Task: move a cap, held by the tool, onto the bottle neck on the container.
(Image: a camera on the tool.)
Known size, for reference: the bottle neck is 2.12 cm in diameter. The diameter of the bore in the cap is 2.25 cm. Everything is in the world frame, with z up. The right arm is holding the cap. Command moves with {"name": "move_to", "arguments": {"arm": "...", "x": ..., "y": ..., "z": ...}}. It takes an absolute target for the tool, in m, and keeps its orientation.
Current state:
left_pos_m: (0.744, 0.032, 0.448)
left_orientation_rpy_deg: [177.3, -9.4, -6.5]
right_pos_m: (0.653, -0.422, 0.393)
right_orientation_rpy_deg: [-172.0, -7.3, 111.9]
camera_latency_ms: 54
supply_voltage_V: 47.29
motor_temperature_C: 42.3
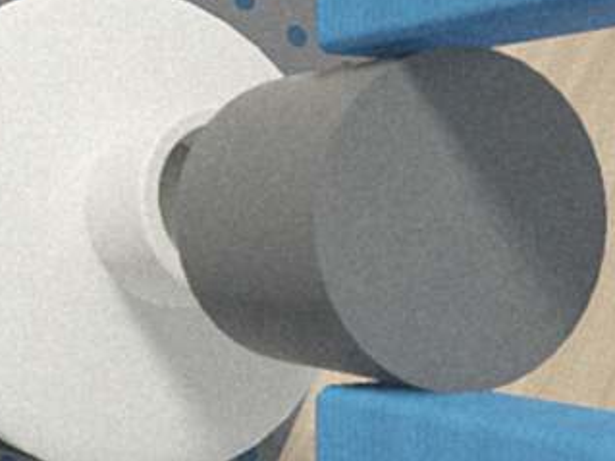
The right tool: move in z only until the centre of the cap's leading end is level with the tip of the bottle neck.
{"name": "move_to", "arguments": {"arm": "right", "x": 0.653, "y": -0.422, "z": 0.384}}
